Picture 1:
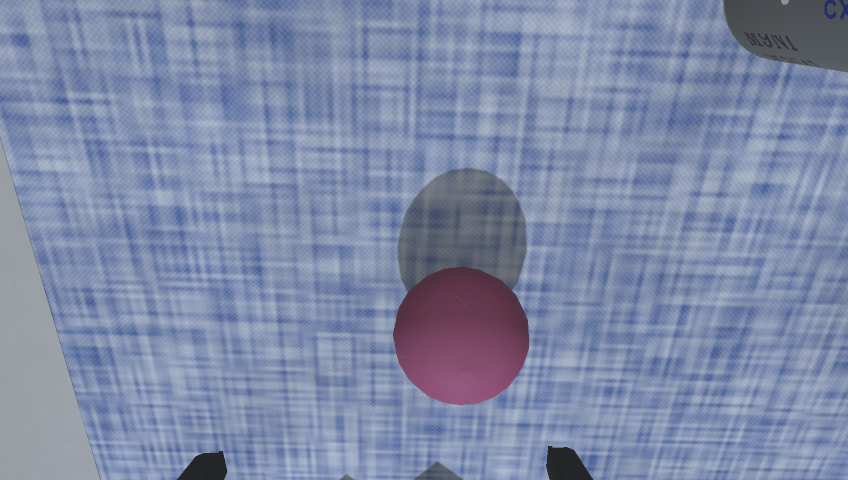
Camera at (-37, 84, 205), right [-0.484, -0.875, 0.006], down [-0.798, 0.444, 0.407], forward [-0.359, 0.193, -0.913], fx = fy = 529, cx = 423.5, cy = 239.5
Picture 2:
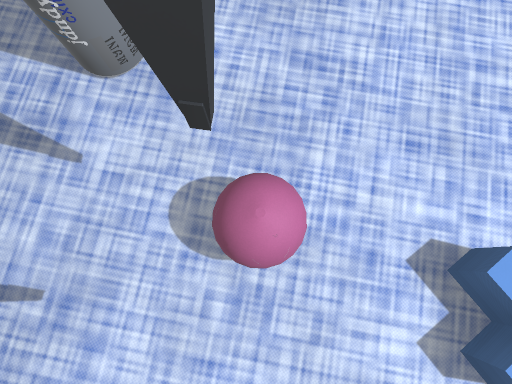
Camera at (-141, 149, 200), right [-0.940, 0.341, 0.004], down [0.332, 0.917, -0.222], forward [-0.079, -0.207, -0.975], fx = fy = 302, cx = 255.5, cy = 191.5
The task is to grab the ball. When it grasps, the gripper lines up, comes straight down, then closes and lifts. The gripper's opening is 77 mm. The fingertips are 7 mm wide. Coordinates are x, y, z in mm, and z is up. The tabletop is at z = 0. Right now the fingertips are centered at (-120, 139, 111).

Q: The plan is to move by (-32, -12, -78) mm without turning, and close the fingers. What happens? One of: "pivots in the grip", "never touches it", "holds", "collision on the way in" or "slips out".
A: holds

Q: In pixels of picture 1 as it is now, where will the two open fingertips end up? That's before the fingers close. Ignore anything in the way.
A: (366, 346) and (563, 343)
